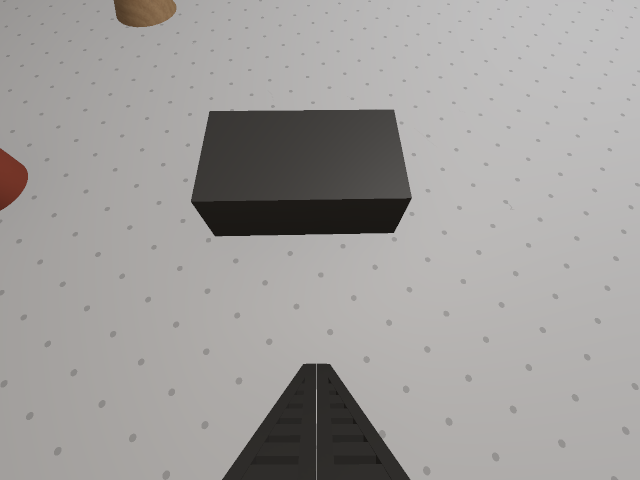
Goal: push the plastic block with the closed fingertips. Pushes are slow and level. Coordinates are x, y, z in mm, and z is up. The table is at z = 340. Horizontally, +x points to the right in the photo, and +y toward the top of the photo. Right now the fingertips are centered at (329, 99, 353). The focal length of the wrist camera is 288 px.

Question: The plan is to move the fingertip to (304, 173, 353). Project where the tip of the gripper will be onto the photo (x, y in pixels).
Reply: (263, 201)

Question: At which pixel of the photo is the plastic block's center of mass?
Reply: (303, 173)

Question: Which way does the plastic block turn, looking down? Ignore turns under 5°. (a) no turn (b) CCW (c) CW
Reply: c
